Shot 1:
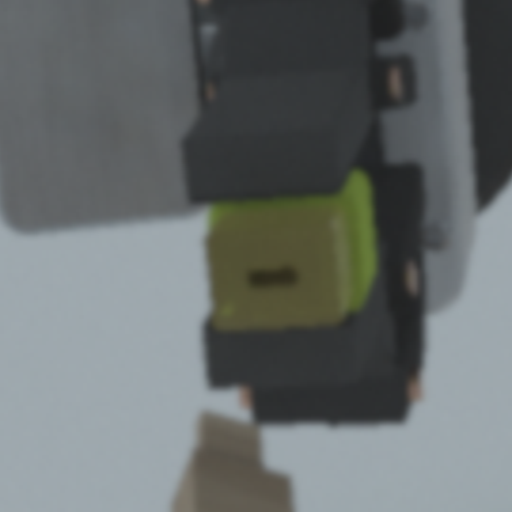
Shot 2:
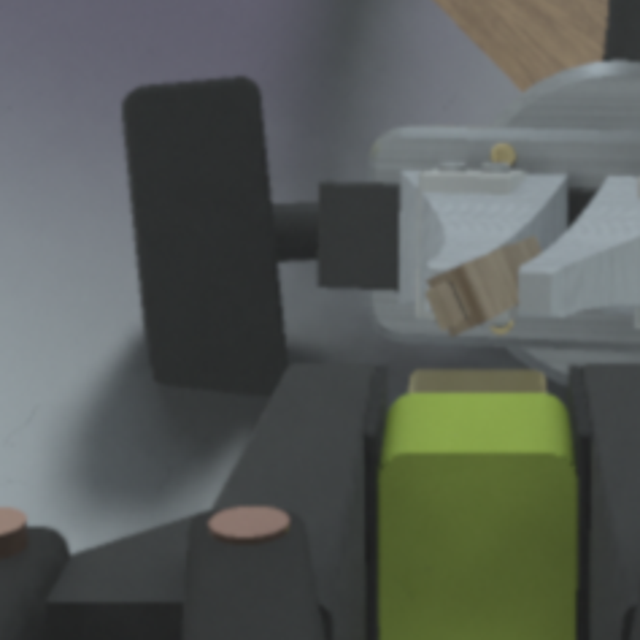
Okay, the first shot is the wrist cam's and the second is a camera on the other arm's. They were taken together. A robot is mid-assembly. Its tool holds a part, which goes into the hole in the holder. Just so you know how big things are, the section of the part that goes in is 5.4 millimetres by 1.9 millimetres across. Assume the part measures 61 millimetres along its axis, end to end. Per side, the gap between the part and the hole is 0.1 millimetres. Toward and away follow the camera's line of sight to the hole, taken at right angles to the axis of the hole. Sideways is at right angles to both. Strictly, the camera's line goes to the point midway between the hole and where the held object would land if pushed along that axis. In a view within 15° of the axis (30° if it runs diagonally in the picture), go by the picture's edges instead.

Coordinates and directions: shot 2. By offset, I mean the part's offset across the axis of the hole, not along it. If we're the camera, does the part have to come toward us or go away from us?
toward us

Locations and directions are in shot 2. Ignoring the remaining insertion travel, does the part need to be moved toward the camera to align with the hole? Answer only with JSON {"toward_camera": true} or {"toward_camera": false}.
{"toward_camera": true}

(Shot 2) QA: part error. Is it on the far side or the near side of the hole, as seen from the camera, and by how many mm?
Far side, 7 mm

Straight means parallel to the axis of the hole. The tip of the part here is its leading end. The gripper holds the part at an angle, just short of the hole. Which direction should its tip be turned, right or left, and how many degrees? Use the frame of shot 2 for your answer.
Right, 12 degrees

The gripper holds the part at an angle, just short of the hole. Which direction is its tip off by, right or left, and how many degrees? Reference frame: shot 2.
Left, 12 degrees

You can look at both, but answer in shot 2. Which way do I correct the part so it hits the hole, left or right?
right

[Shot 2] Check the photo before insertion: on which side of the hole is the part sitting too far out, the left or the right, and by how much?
The left, 4 mm

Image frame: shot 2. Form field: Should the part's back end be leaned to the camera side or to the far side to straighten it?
The back end should be leaned 9° to the camera side.

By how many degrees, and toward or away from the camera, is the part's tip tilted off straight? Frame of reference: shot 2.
9 degrees, toward the camera.
